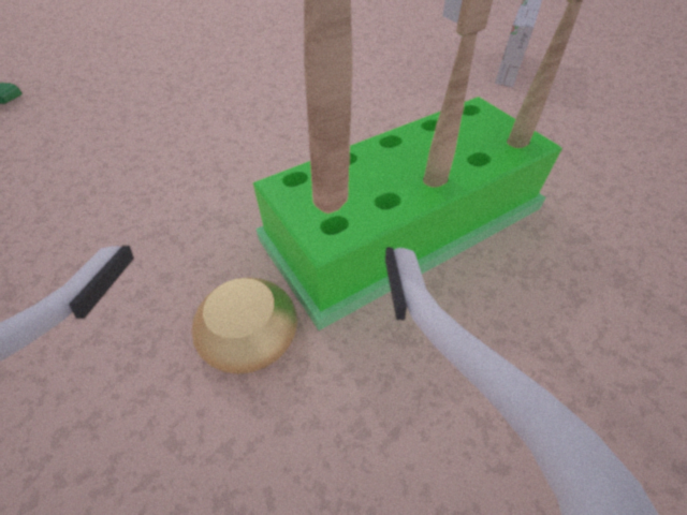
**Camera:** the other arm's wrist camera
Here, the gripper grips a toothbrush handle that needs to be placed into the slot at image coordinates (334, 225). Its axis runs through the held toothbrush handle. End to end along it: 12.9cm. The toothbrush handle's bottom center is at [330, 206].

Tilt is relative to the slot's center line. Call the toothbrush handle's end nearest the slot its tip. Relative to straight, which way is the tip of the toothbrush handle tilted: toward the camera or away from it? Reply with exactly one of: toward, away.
away
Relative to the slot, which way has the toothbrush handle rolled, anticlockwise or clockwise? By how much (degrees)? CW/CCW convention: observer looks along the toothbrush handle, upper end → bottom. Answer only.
4° clockwise
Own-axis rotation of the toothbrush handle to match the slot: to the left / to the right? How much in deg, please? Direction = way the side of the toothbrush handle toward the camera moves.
4° right
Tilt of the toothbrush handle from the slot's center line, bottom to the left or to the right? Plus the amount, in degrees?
1° left
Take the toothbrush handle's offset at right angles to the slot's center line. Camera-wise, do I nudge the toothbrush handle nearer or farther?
farther
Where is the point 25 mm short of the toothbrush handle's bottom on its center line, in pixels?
[329, 149]
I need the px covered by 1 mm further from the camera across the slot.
1.6
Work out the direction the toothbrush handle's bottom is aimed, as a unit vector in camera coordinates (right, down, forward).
[-0.02, 0.58, 0.81]
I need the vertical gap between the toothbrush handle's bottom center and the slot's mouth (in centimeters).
2.96
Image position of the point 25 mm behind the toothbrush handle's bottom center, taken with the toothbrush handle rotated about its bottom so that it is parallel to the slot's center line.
[328, 147]
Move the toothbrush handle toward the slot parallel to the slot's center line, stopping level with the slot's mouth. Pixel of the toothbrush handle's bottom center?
[332, 258]
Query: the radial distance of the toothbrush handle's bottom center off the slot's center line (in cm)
1.92
